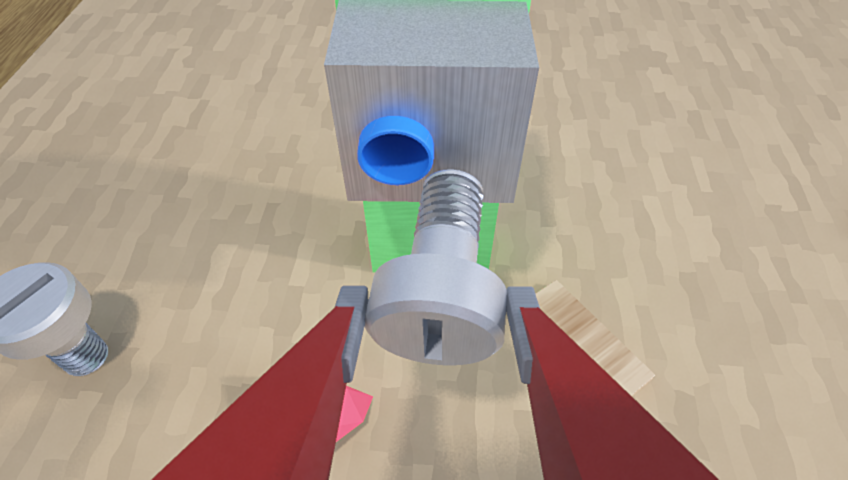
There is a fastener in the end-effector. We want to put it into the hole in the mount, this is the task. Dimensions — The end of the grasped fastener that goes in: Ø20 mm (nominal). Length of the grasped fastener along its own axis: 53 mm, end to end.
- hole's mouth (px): [395, 159]
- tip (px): [453, 188]
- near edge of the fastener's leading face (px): [454, 169]
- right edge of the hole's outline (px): [429, 160]
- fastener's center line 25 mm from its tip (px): [444, 253]
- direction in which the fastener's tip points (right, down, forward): [0.12, -0.82, 0.56]
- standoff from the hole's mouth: 1 mm
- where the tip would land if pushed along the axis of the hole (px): [453, 185]

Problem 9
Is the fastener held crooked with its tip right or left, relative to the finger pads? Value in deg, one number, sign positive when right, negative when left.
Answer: 7

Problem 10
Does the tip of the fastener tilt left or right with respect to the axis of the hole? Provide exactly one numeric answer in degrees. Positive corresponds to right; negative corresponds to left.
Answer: 6

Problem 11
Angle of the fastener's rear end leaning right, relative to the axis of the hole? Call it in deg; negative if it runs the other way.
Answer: -6

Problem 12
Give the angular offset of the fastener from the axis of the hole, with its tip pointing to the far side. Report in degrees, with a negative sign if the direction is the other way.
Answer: -4

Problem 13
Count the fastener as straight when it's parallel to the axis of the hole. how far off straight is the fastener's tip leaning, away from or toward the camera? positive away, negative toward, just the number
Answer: -4°

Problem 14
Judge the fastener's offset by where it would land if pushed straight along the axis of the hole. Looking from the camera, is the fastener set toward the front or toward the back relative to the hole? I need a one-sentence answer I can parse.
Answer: It is set toward the back.

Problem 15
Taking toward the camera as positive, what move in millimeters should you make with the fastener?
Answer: 11 mm
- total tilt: 8°
